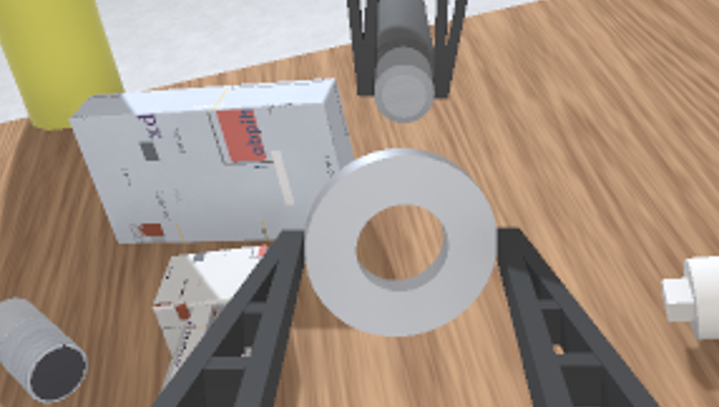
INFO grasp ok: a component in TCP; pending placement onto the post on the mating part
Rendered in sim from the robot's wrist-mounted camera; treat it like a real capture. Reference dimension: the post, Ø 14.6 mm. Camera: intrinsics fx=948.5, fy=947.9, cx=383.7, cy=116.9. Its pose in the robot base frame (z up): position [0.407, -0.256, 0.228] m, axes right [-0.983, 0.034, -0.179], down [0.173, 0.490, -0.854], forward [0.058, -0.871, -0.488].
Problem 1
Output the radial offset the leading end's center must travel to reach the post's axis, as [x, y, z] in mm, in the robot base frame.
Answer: [-3.0, -1.9, 7.4]
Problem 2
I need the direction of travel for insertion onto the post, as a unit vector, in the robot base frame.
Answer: [0.00, -0.97, -0.25]
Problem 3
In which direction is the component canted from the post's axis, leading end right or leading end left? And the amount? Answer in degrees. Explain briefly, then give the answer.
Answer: Leading end at x=398, y=238
10 mm back along its center line: x=408, y=261
If it were straight, that would be at x=398, y=262
The difference has a component of 9.3 px right
At about 6.2 px/mm, that's 9.3 / 6.2 = 1.5 mm
Its rear end leans asin(1.5 / 10) = 9° that way, so its leading end points left
Answer: 9° left
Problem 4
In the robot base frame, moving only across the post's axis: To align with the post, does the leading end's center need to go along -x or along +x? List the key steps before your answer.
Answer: Move right ≈ 1.5 mm, along [-0.98, 0.05, -0.18]
Move toward the bottom of the picture ≈ -8.1 mm, along [0.18, 0.24, -0.95]
x: 1.5 × -0.98 + -8.1 × 0.18 = -2.9 mm
Answer: -x
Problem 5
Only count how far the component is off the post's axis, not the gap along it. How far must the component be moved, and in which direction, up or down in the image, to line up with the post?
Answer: 8.1 mm up
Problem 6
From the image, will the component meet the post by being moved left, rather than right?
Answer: No
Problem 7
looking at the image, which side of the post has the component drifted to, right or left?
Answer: left
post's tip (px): x=404, y=96
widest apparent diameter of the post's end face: 44 px
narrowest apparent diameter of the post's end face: 42 px
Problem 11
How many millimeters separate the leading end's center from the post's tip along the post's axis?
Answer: Unclear when looking along the axis: probably 55 to 79 mm. A side view would help.
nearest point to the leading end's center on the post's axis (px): x=407, y=193
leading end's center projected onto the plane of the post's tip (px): x=397, y=128
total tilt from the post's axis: 9°
